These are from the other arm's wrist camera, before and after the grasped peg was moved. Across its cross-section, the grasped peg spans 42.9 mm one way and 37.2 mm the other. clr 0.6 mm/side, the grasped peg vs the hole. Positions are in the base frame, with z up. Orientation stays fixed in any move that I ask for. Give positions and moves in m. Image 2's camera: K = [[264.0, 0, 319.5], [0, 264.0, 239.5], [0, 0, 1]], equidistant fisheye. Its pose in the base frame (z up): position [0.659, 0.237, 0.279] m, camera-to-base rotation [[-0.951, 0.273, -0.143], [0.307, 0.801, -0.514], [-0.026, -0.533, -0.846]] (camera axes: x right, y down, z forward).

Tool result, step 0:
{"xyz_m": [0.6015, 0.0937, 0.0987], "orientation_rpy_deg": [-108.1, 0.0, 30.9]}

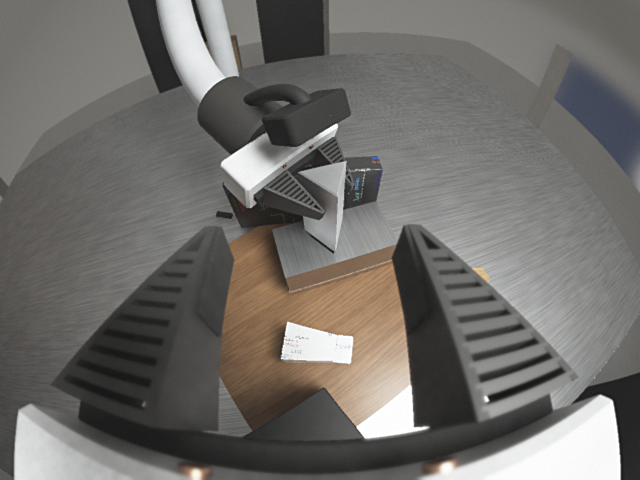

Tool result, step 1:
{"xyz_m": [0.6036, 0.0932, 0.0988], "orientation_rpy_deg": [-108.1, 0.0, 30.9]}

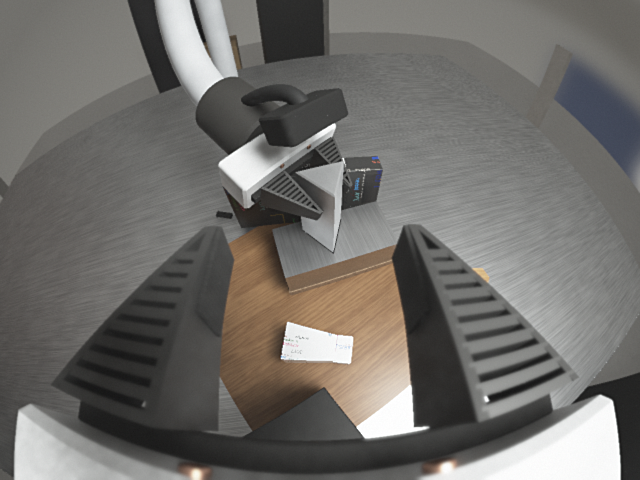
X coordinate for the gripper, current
0.6036
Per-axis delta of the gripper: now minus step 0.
[0.0021, -0.0005, 0.0001]
